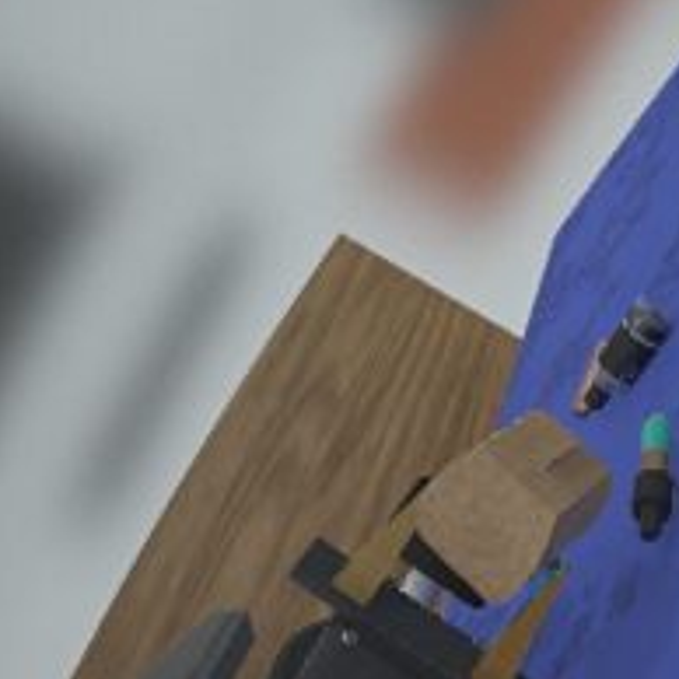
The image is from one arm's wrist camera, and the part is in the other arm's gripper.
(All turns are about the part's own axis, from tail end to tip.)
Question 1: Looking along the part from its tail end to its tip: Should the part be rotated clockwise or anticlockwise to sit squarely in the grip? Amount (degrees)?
Clockwise, 14 deg
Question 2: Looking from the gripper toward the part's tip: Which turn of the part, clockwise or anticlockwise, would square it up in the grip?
Clockwise
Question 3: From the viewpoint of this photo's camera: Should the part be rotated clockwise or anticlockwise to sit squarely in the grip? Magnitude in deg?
Anticlockwise, 14 deg
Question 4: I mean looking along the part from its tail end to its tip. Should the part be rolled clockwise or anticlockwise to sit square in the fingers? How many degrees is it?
Clockwise, 14 deg
